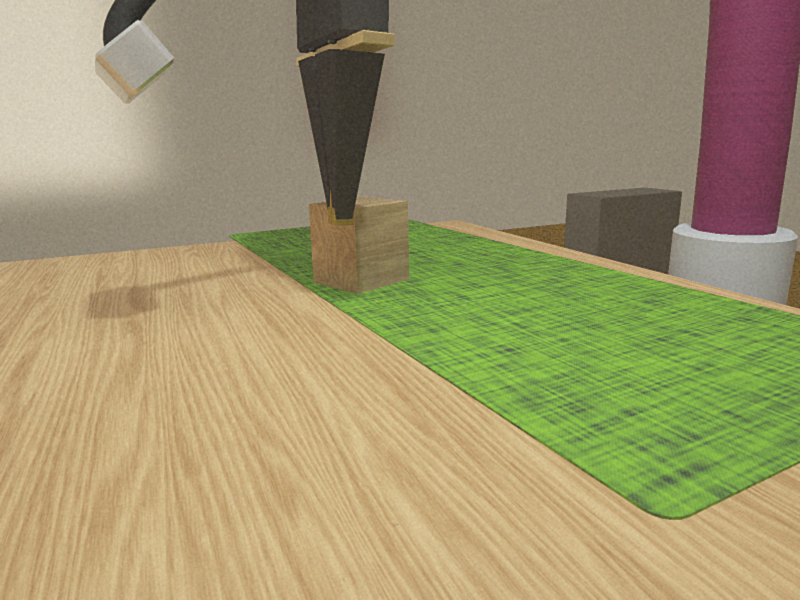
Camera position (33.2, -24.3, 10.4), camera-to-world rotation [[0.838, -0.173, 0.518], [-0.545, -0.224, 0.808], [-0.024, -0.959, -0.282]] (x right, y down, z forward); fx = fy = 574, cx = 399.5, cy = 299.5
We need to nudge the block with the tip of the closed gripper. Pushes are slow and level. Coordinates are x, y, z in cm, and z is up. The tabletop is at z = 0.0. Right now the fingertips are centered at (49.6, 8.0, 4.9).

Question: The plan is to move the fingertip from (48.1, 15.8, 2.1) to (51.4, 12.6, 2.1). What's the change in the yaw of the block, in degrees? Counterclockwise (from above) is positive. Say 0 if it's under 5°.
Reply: 24
